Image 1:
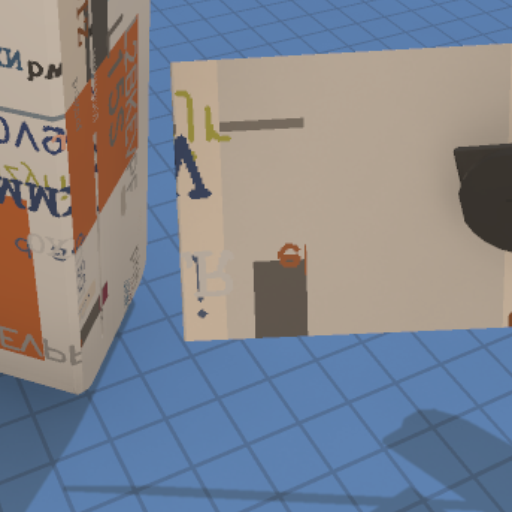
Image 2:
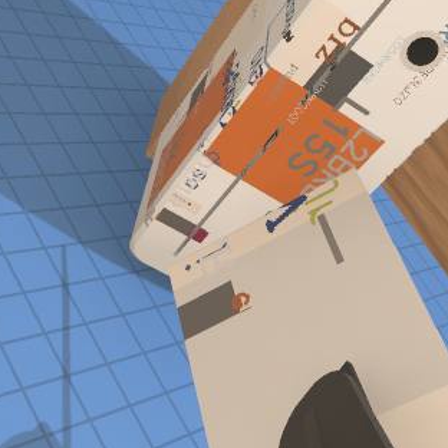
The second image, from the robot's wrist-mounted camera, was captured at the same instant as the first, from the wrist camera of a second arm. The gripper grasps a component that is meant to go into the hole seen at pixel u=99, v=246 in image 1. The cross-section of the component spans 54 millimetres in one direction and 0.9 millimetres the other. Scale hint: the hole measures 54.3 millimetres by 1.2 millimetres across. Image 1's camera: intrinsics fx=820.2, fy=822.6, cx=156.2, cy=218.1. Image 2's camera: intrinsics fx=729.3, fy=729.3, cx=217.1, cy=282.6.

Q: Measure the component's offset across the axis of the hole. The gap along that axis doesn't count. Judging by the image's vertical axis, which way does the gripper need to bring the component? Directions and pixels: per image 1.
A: Down

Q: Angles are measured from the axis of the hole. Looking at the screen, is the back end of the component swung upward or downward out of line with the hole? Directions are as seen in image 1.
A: upward

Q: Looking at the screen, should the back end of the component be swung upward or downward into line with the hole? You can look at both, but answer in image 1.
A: downward

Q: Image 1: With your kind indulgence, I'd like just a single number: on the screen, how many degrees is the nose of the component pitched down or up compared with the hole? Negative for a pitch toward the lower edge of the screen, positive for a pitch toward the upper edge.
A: -16°

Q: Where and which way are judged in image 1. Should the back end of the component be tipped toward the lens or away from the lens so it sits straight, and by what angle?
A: Toward the lens, 10°

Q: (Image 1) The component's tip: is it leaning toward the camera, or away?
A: toward

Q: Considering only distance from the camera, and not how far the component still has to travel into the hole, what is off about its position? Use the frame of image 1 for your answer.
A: It is too close to the camera

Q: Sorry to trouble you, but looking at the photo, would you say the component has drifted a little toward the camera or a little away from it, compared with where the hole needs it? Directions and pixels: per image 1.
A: toward
